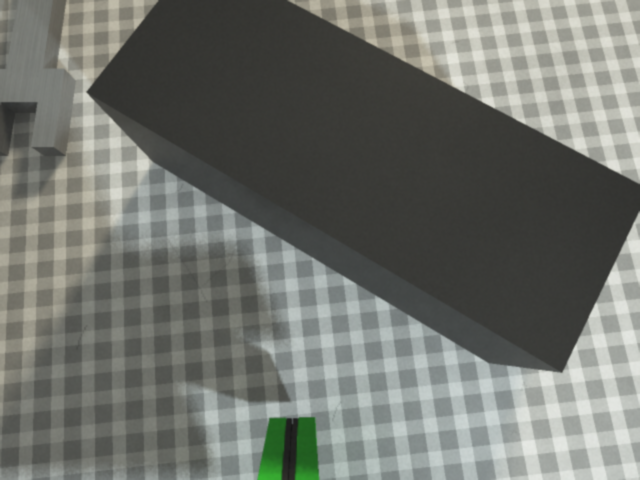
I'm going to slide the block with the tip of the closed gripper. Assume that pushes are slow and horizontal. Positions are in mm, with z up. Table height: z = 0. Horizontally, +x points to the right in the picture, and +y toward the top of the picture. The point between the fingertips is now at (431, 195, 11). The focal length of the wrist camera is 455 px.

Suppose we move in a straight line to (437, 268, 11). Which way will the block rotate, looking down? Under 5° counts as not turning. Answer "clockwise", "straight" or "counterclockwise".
clockwise
